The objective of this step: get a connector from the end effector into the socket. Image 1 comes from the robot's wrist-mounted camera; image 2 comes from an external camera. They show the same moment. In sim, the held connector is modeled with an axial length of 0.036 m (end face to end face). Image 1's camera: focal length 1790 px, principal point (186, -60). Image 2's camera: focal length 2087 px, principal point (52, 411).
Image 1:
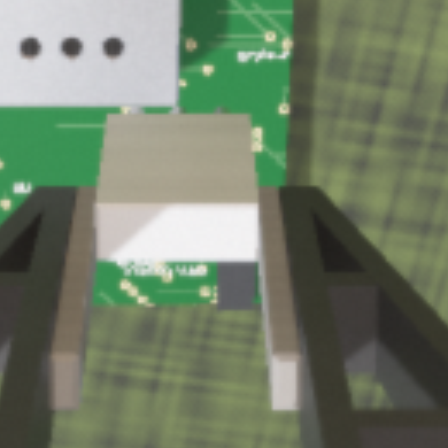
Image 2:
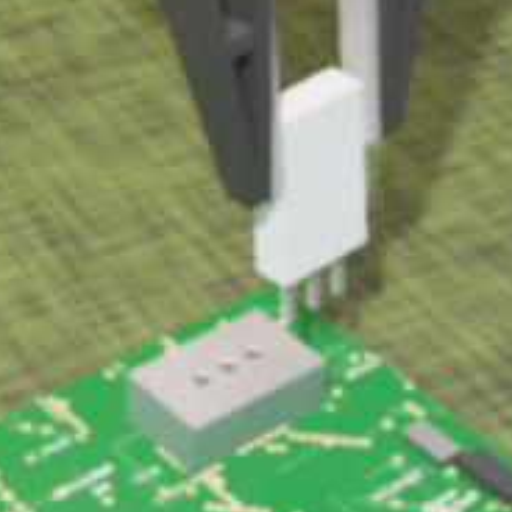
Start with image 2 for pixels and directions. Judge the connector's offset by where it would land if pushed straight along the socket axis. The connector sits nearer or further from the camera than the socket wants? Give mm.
Further, 5.6 mm.
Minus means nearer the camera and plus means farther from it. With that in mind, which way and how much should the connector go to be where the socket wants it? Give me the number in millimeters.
-5.6 mm
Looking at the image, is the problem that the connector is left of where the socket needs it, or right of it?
It's right of it.
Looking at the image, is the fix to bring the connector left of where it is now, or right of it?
The fix is to bring it left.
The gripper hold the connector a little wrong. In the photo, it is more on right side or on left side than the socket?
Right side
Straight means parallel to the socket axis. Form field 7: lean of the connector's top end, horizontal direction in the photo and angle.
Left, 7.0°
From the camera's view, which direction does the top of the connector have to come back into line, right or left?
Right
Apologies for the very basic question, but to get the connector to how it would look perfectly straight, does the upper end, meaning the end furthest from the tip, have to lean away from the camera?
No
